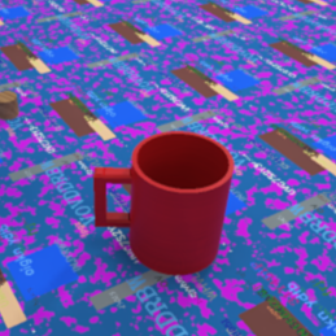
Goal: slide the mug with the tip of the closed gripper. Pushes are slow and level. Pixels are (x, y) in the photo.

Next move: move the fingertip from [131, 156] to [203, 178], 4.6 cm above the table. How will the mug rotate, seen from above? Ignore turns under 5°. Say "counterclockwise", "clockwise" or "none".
clockwise

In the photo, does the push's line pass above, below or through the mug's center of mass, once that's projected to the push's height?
Above it

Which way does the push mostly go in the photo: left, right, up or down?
right
